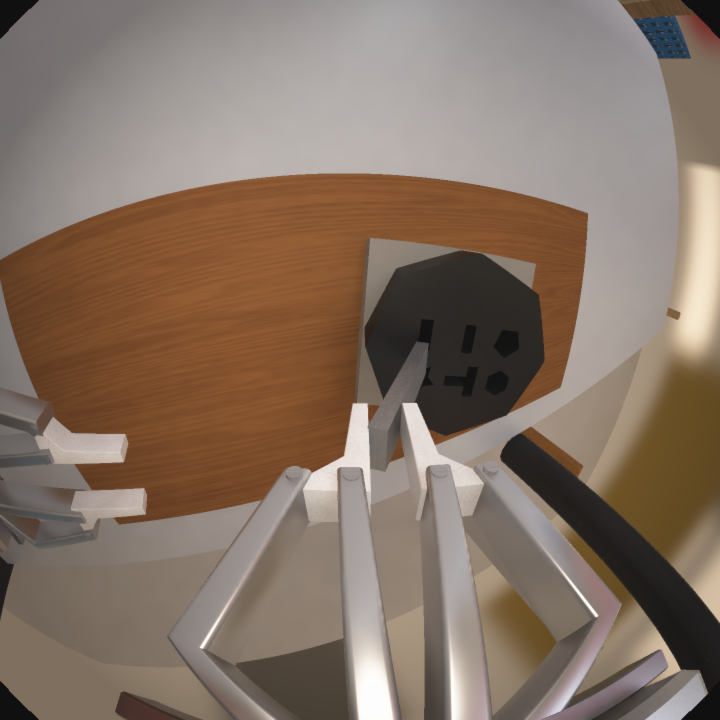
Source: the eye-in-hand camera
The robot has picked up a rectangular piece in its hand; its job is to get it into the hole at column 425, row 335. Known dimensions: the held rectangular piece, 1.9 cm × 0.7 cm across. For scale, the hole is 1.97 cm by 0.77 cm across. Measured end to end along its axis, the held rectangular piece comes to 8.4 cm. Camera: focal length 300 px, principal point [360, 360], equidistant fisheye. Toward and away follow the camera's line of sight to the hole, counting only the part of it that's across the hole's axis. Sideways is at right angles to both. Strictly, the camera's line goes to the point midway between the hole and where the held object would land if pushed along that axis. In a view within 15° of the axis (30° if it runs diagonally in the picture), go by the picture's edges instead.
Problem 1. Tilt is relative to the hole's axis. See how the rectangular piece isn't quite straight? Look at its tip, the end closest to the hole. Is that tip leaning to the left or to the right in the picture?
Right
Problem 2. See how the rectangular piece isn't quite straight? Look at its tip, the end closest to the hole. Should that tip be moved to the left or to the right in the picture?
Left
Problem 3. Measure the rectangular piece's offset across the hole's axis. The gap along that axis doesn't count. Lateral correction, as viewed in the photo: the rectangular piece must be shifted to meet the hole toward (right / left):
Right
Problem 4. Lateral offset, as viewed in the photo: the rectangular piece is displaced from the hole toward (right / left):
Left
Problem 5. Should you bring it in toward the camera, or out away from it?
In toward the camera
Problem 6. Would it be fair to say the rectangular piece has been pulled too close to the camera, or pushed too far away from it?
pushed
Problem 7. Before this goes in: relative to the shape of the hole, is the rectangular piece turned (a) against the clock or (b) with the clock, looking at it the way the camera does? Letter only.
a
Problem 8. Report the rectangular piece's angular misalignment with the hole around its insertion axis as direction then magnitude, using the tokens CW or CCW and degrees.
CCW 4
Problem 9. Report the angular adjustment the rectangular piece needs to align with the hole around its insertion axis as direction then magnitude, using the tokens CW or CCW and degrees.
CW 4
